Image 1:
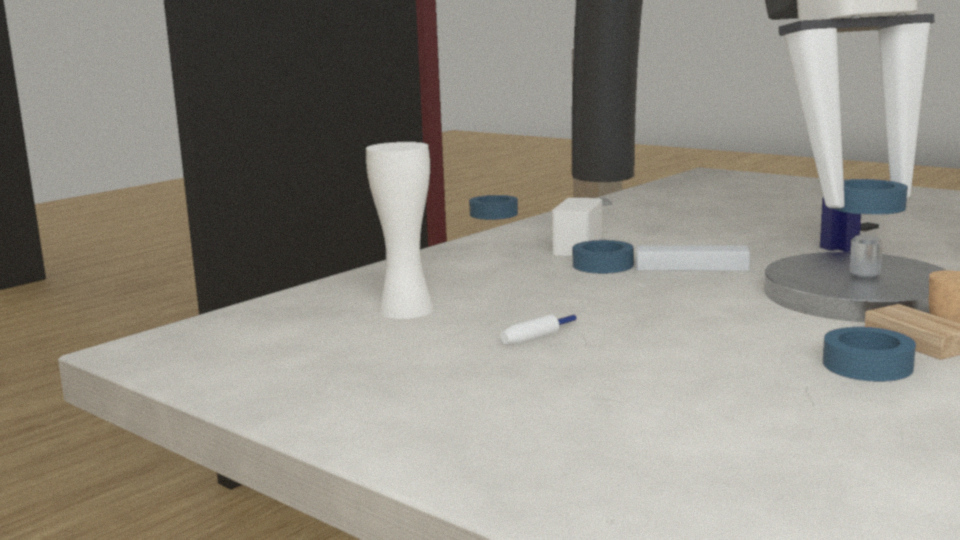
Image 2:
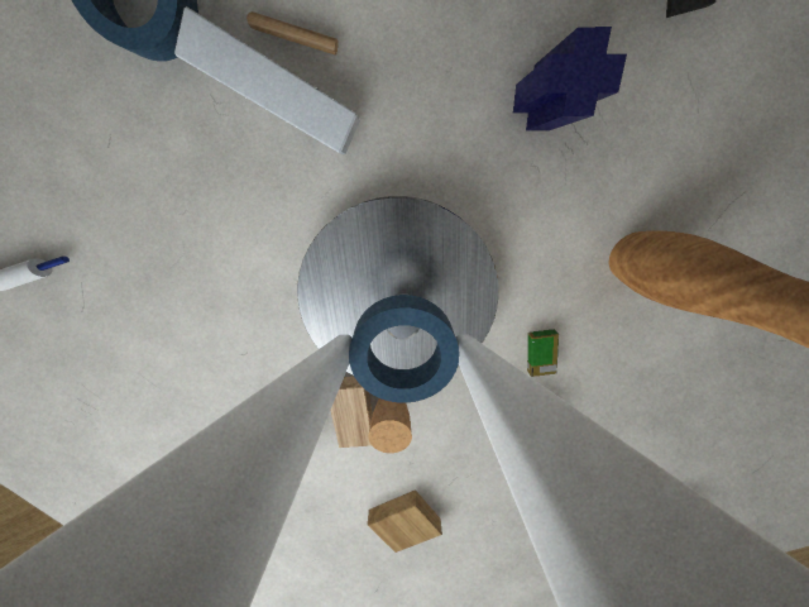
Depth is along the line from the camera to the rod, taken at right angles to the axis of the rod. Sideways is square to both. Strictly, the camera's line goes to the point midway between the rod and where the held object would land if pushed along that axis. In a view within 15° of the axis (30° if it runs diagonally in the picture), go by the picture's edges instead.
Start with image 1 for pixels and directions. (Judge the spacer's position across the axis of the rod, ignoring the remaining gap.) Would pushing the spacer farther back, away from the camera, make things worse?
Yes

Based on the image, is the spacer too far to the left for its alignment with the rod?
Yes
